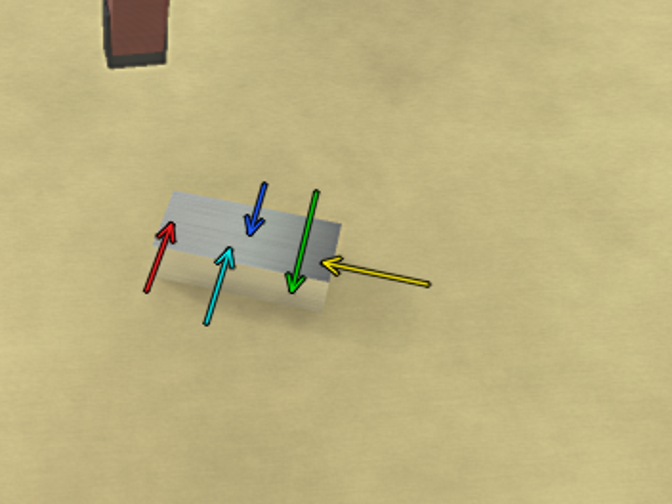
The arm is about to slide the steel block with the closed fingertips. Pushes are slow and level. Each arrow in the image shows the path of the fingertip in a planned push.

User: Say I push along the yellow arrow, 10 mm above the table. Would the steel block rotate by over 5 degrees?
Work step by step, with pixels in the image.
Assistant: The push goes from (428, 284) to (323, 262).
In the image, it goes mostly left.
The center of mass is at (246, 250).
The push's line passes through the center of mass.
Pushing left, through the center of mass, slides it with almost no turn.
Answer: No
